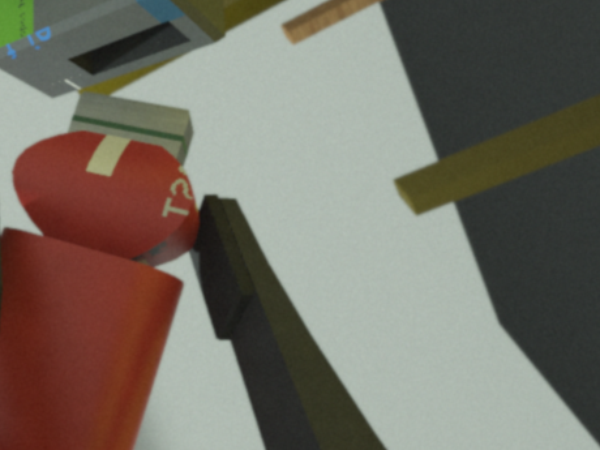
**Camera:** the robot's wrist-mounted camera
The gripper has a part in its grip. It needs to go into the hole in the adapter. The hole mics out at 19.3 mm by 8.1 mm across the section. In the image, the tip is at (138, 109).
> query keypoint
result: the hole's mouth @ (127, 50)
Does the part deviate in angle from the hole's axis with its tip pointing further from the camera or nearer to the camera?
nearer
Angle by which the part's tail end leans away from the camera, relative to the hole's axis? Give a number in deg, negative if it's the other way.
2
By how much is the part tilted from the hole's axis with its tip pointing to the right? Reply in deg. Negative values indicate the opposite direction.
19
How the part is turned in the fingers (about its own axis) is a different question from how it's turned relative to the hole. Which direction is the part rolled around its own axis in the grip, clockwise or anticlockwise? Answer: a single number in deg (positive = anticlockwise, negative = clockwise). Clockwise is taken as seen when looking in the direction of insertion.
25
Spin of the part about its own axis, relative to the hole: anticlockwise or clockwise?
clockwise
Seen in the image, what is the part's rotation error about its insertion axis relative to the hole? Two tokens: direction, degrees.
clockwise 21
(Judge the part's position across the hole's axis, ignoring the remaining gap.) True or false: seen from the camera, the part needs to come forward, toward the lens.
True
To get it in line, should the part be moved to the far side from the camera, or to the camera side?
To the camera side, 2.9 mm.
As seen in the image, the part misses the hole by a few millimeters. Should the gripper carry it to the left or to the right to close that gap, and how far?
To the left, 1.5 mm
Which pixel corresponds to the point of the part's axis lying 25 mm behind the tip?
(93, 246)
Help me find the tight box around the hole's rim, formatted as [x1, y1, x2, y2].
[67, 20, 191, 75]
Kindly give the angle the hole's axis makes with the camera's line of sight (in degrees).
61
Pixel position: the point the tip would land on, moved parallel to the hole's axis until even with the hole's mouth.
(136, 57)
